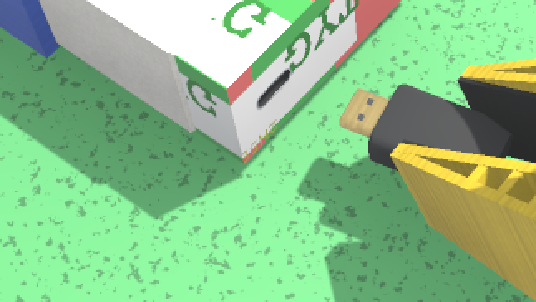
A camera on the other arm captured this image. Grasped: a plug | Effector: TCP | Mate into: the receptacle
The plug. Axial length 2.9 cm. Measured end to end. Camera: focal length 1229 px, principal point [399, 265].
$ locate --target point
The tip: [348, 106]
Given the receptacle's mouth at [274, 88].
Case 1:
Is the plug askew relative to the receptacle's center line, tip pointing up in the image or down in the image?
down

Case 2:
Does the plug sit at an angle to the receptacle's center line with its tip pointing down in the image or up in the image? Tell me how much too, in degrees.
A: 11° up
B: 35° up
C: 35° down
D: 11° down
D

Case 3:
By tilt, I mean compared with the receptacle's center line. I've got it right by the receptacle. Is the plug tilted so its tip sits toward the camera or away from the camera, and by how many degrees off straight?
Tip toward the camera, 6°

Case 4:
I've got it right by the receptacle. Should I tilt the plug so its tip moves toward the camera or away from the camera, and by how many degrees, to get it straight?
Tip away from the camera, 6°

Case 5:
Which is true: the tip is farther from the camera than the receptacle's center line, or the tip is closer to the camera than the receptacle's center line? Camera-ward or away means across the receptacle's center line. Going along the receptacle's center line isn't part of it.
farther

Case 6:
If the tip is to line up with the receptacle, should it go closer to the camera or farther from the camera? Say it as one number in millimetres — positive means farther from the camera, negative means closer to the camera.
-3.2

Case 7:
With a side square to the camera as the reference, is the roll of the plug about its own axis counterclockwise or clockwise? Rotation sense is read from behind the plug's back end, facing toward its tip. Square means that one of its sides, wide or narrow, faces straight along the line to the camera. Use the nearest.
clockwise

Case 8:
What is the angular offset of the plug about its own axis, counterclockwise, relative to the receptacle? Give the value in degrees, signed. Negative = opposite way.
0

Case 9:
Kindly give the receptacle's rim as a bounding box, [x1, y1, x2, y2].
[257, 69, 290, 106]

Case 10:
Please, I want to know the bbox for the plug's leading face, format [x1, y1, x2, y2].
[338, 88, 359, 126]

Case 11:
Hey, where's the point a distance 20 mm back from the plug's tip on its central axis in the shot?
[453, 147]

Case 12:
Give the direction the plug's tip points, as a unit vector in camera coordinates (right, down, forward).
[-0.91, -0.37, 0.20]

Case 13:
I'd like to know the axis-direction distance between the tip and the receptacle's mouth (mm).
12.6 mm

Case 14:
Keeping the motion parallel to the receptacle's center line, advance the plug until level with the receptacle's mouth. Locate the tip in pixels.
[293, 72]

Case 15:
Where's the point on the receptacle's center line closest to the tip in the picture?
[329, 123]

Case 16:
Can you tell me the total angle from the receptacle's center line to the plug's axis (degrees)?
12°

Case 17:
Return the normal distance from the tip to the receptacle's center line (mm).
5.3 mm
